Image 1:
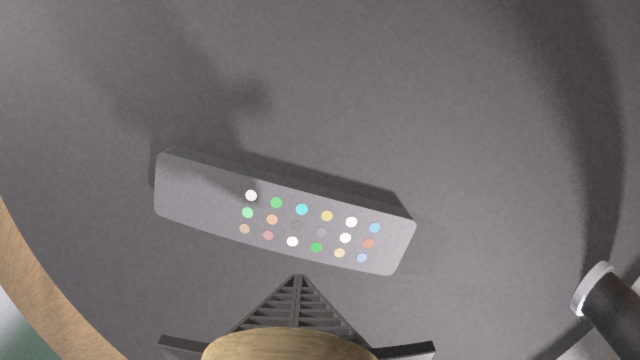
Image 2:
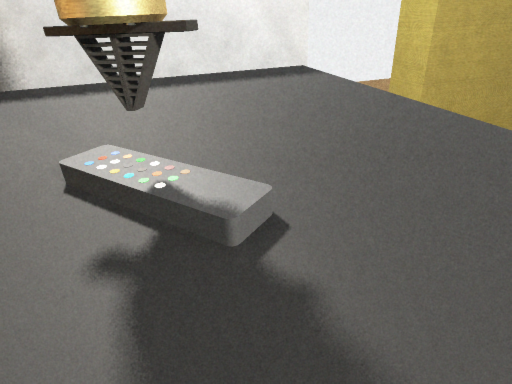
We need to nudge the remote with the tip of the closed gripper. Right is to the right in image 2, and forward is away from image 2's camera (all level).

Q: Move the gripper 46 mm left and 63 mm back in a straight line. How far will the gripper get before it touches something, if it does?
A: All the way
